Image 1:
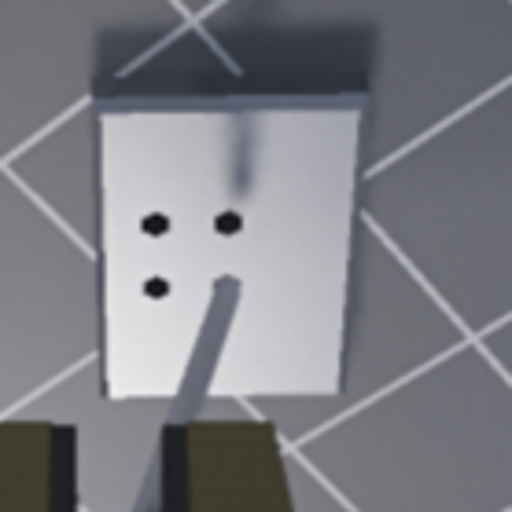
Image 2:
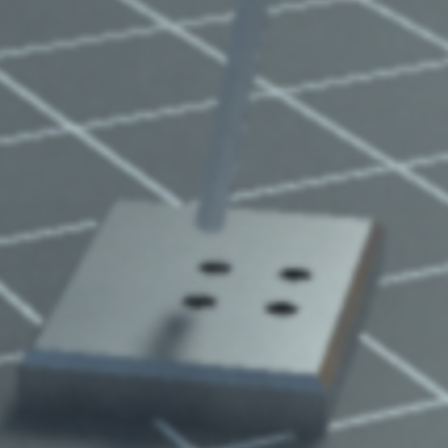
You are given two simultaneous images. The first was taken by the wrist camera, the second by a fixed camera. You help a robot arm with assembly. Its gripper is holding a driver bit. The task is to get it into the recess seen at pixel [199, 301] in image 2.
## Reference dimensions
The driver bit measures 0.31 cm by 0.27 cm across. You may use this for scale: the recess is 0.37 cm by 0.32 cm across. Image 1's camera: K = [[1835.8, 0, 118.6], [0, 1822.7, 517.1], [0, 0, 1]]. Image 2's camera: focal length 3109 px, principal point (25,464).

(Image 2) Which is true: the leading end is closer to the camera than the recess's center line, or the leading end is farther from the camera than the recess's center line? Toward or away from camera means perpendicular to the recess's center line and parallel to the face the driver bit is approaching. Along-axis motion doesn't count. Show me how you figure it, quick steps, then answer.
Image 2: leading end at (209,225), recess at (199,301)
Image 1: leading end at (229,286), recess at (228,223)
Let g be the gap along the axis, d the offset away from image 2's camera, and s the offset to the right in image 2
s ≈ 0.8 mm
In image 2 it looks 7.3 mm out along the axis: 0.92 g + 0.4 d = 7.3
In image 1 it looks 6.7 mm out along the axis: 0.56 g + 0.83 d + 0.07 s = 6.7
Solving: g = 6.3 mm, d = 3.8 mm
Answer: Farther

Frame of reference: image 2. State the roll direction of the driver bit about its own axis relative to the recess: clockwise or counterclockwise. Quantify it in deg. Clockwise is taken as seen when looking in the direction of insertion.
Unclear from this view: somewhere between 31° clockwise and 4° counterclockwise. I'd look again from closer, or from another side.

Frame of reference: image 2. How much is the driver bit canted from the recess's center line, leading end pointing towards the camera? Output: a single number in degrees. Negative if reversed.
-14

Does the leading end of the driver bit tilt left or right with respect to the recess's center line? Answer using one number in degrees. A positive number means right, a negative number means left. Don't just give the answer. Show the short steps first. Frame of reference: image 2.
Leading end at (209,225)
20 mm back along its center line: (244,50)
If it were straight, that would be at (212,24)
The difference has a component of 31.7 px right
At about 10.94 px/mm, that's 31.7 / 10.94 = 2.9 mm
Its rear end leans asin(2.9 / 20) = 8° that way, so its leading end points left
Answer: -8
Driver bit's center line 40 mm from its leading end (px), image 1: (167,464)
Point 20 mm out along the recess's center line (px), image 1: (237,335)
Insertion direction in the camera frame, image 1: [0.00, -0.68, 0.73]
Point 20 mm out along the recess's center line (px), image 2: (203,102)
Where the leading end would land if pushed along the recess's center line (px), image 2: (207,286)
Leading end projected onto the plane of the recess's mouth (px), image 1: (227,253)

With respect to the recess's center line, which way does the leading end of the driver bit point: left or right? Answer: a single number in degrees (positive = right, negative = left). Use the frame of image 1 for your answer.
10

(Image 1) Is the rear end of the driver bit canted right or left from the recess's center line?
Left
